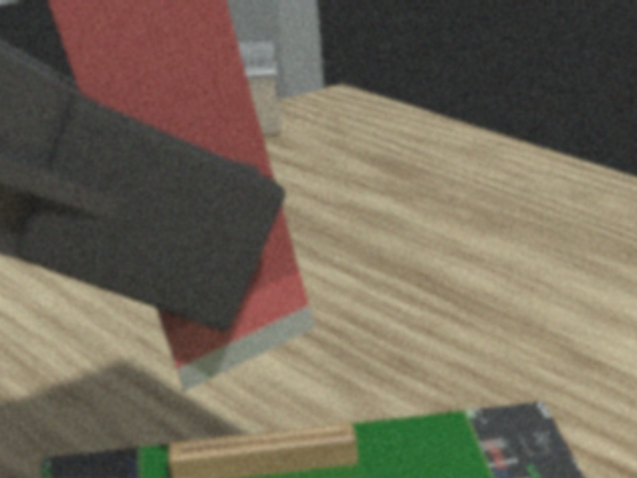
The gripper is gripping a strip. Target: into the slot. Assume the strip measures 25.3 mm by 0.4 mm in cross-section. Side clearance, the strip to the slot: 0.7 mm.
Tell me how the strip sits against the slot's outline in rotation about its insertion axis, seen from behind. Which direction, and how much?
Counterclockwise, 27.3 degrees
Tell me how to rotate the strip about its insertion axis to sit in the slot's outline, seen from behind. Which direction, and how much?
Clockwise, 27.3 degrees
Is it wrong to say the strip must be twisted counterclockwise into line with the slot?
Yes
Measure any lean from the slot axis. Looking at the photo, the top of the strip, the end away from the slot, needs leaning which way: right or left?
right
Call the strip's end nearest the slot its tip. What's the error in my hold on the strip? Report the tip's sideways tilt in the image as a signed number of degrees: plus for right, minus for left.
9.3°
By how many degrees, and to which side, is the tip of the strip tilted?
9.3° to the right
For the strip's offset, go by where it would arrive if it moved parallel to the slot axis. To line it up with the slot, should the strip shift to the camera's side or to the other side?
the camera's side
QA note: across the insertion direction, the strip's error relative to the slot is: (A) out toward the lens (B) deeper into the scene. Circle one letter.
B
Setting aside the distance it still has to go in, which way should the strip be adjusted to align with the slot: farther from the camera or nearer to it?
Nearer
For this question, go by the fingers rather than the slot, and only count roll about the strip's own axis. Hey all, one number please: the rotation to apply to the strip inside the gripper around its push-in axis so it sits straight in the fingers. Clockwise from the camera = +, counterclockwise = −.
13.8°
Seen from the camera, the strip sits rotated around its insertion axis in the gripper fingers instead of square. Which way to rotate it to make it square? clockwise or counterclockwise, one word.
clockwise
